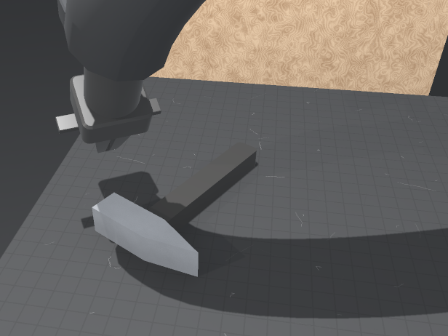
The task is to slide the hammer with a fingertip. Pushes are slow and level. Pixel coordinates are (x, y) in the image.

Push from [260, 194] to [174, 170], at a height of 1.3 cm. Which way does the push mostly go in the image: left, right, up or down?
left

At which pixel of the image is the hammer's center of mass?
[145, 227]

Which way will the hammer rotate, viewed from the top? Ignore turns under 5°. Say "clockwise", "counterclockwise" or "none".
counterclockwise
